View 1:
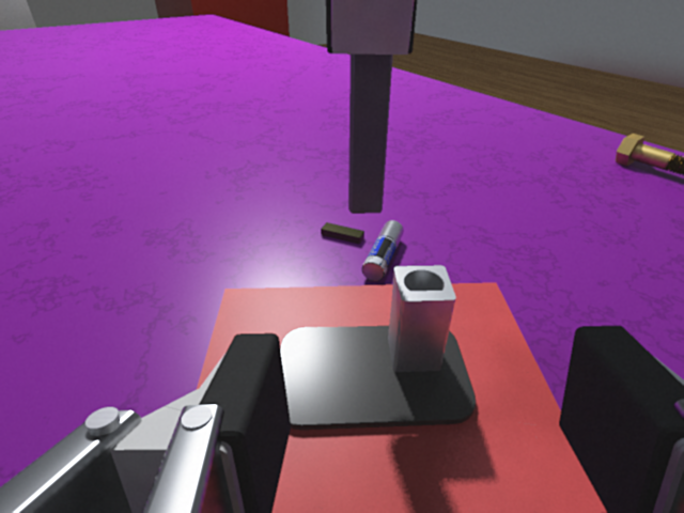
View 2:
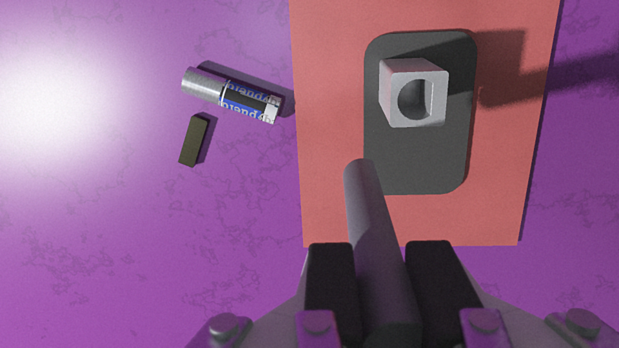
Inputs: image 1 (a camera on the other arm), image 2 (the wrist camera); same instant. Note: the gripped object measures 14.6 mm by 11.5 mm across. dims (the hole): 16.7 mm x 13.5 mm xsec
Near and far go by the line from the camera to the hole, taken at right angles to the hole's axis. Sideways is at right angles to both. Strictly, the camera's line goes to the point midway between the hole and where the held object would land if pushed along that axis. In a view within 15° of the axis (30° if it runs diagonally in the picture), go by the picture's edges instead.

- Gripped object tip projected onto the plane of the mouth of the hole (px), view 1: (363, 250)
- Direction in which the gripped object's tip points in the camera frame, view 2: [0.04, -0.38, 0.92]
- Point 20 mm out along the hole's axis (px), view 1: (429, 242)
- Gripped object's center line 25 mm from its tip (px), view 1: (367, 153)
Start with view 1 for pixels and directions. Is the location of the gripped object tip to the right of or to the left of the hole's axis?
Left
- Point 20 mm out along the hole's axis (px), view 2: (429, 112)
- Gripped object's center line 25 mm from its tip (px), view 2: (368, 206)
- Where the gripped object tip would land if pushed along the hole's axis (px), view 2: (358, 156)
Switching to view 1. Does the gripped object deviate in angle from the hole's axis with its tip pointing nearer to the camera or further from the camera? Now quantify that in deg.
Further, 0.9°
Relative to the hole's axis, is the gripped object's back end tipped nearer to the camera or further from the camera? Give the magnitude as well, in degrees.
Nearer, 0.9°
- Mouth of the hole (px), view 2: (418, 100)
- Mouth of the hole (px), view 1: (424, 282)
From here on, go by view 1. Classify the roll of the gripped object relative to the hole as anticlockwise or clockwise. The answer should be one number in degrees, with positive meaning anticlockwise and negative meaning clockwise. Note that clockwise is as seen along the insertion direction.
0.2
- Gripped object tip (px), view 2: (361, 175)
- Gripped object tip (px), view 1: (365, 208)
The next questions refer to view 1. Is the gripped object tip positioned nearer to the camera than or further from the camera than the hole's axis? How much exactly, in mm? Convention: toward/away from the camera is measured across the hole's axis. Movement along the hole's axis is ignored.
Further, 19.2 mm
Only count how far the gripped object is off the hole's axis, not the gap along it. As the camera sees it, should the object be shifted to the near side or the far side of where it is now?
the near side
